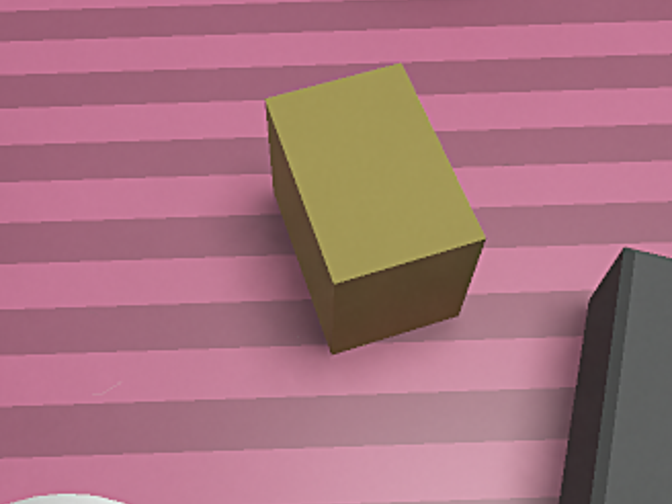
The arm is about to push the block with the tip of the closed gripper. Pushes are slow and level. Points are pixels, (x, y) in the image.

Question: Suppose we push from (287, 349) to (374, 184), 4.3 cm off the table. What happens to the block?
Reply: It slides, and turns counterclockwise by about 30° (seen from above).
